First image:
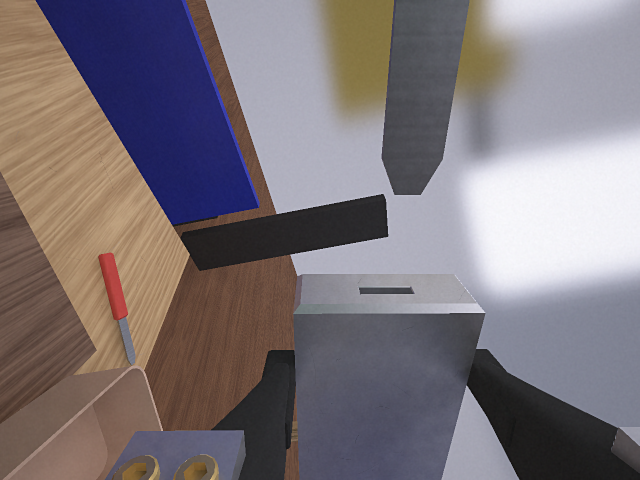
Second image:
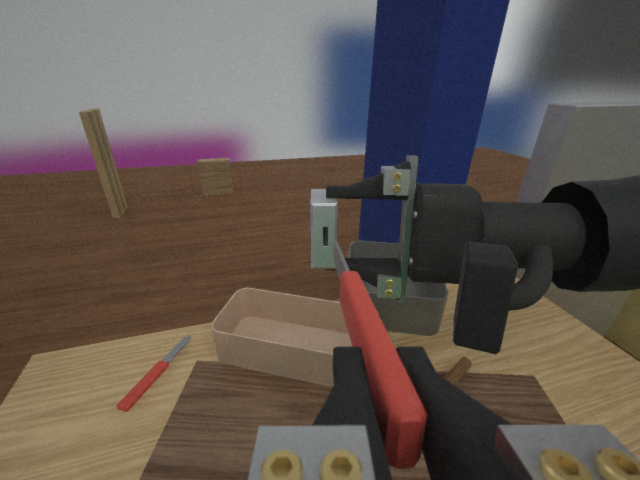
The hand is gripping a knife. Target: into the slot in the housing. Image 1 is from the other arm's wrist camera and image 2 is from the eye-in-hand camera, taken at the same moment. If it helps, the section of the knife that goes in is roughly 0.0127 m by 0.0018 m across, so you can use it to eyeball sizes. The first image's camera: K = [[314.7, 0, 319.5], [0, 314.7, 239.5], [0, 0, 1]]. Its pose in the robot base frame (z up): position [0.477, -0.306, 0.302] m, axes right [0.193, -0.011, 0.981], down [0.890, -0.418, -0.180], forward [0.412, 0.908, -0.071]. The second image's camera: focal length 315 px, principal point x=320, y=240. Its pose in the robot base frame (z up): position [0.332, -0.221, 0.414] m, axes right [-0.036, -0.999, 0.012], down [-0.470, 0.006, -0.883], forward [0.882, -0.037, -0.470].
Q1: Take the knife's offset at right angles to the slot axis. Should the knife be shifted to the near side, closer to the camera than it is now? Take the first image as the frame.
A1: No
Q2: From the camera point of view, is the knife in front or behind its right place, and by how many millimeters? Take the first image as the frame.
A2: In front, 3.3 mm
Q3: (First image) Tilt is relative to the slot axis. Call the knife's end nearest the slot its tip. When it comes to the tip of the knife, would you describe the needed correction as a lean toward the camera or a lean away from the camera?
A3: Toward
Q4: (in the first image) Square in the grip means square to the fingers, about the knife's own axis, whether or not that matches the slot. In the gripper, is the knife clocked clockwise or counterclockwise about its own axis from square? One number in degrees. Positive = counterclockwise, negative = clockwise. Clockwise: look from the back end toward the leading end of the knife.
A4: 0
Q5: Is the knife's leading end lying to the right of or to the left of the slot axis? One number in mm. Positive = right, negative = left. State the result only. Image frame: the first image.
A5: +2.6
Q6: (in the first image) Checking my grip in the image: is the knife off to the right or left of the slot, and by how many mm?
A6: Right, 2.6 mm
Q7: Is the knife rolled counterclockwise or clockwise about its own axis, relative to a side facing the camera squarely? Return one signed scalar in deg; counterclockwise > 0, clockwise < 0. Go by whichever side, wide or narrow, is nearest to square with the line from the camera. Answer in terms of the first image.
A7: +17
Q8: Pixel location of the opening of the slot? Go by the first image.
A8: x=385, y=289
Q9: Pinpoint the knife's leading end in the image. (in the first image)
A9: x=407, y=194
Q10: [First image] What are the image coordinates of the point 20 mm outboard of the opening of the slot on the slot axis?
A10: x=392, y=221
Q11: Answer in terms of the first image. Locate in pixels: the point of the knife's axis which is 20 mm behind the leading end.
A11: x=419, y=97
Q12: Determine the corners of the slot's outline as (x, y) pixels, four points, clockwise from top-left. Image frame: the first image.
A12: x=358, y=286, x=410, y=286, x=413, y=293, x=360, y=293
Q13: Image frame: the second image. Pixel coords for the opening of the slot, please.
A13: x=325, y=236
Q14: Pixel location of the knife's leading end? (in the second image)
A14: x=333, y=247
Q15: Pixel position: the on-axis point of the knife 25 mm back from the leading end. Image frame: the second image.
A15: x=339, y=261
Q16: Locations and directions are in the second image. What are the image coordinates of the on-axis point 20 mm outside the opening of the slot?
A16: x=326, y=245
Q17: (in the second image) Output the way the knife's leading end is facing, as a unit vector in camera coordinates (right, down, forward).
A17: [-0.08, -0.30, 0.95]
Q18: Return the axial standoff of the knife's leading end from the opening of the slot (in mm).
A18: 28.0
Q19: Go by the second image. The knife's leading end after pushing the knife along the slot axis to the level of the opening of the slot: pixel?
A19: x=331, y=234
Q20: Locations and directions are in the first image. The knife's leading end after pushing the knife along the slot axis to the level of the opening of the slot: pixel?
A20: x=394, y=298
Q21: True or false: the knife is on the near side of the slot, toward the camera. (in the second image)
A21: True
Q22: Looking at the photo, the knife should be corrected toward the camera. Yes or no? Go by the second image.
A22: No
